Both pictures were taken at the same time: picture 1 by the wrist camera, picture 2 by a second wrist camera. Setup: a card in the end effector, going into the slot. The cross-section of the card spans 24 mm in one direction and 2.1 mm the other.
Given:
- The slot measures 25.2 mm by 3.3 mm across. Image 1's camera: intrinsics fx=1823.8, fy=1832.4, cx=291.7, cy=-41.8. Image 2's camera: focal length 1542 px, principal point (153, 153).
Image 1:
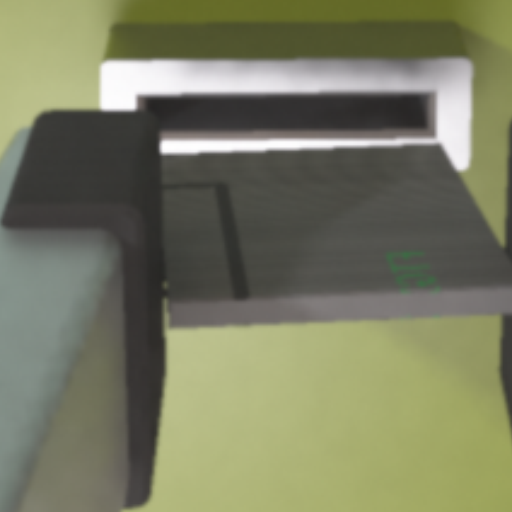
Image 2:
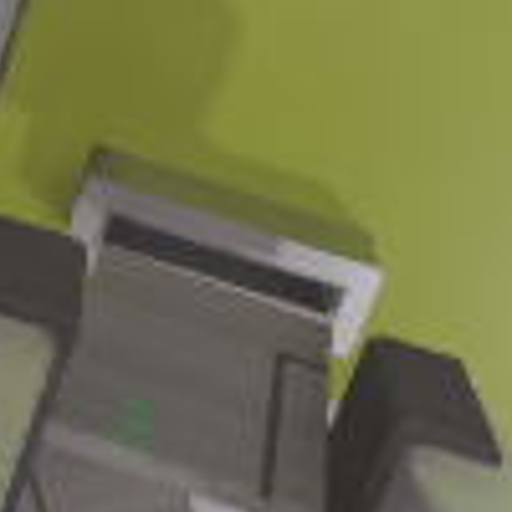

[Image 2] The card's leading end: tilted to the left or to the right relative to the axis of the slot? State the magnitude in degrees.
Right, 5.7°
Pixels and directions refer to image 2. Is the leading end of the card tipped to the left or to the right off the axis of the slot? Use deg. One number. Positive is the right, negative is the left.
5.7
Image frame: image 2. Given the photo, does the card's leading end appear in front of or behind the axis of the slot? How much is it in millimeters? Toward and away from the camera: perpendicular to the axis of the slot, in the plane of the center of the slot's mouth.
In front, 1 mm
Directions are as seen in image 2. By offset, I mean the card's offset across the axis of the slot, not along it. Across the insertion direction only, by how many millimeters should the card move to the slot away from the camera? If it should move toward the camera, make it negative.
+1 mm
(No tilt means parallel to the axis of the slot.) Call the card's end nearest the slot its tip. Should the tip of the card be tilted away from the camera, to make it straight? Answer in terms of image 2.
Yes
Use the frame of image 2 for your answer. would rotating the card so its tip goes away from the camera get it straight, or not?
yes
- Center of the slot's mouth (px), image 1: (286, 116)
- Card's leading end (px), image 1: (299, 158)
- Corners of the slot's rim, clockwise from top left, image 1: (143, 100), (430, 97), (429, 132), (143, 135)
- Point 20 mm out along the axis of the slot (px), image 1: (292, 212)
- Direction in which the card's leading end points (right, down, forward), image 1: [-0.10, -0.20, 0.97]
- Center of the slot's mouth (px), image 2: (220, 268)
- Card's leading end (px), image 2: (214, 292)
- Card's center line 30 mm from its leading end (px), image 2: (179, 464)
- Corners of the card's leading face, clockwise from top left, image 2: (102, 242), (332, 325), (324, 342), (96, 260)
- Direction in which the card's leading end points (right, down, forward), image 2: [0.13, -0.38, 0.92]
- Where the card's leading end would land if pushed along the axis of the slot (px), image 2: (213, 260)
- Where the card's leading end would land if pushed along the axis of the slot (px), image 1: (296, 122)
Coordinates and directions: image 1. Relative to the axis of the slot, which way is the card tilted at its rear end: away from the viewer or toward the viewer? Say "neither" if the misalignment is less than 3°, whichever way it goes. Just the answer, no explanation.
Toward
